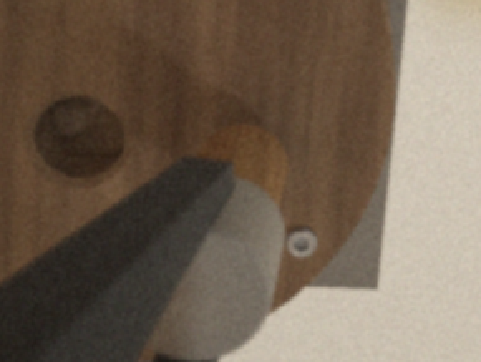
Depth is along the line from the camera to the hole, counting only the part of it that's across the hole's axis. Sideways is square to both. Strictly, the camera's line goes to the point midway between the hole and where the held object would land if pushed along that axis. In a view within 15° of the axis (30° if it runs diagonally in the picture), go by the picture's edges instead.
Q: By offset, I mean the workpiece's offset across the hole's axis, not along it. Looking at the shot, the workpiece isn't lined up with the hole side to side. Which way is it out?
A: Right
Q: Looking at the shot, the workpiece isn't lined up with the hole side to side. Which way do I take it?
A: Left
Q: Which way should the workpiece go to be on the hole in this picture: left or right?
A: left
